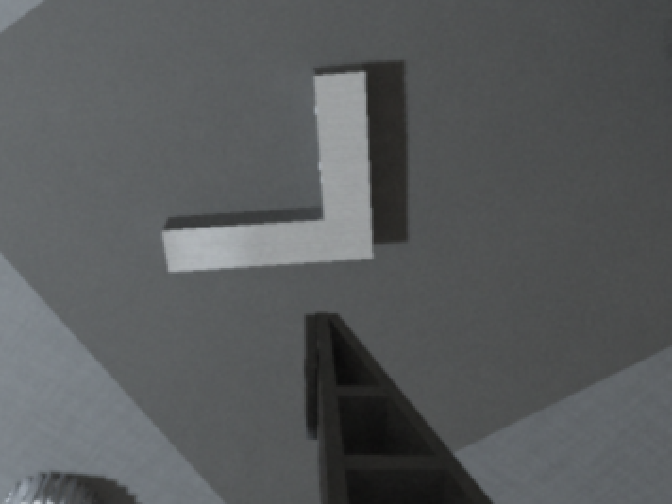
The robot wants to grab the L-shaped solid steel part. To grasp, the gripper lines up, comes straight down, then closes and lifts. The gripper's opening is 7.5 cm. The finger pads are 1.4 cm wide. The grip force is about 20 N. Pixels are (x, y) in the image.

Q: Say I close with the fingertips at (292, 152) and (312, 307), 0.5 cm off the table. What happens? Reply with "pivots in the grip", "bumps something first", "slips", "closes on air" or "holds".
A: holds
